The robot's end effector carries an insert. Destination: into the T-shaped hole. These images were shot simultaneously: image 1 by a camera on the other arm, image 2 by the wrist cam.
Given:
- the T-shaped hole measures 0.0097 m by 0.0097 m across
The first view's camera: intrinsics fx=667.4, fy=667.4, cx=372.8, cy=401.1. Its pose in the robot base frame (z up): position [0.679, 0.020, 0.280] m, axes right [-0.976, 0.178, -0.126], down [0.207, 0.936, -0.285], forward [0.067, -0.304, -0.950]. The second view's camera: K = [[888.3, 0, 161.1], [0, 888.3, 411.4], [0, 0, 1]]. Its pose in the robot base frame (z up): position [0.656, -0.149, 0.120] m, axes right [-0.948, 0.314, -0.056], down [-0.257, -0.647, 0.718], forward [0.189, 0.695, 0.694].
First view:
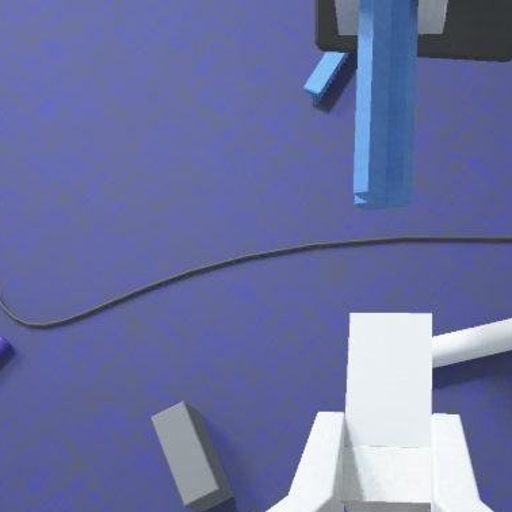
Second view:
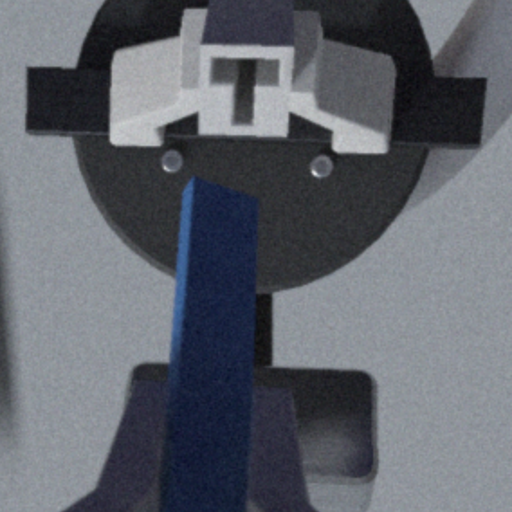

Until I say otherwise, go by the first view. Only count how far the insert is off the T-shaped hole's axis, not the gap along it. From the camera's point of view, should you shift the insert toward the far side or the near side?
The far side
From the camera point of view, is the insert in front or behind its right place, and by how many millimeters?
In front, 7 mm
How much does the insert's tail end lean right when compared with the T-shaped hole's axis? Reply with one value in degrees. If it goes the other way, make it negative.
0
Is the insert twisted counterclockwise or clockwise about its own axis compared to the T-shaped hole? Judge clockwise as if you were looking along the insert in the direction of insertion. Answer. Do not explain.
Clockwise
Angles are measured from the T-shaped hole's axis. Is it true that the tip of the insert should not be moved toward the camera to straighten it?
No
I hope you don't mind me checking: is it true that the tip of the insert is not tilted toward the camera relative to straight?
Yes
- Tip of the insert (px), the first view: (374, 203)
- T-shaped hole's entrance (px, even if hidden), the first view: (392, 329)
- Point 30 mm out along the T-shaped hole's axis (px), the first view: (396, 179)
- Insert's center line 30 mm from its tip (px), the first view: (380, 21)
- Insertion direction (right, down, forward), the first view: [-0.03, 0.95, -0.30]
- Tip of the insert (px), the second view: (211, 204)
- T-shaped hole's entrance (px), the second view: (244, 92)
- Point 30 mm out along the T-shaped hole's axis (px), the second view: (235, 193)
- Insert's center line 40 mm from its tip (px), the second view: (193, 478)
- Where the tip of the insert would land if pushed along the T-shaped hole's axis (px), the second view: (220, 138)
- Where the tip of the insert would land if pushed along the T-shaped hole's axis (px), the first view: (370, 311)
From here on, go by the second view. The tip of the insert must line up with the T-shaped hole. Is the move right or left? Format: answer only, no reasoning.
Right
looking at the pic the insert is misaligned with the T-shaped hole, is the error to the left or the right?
to the left
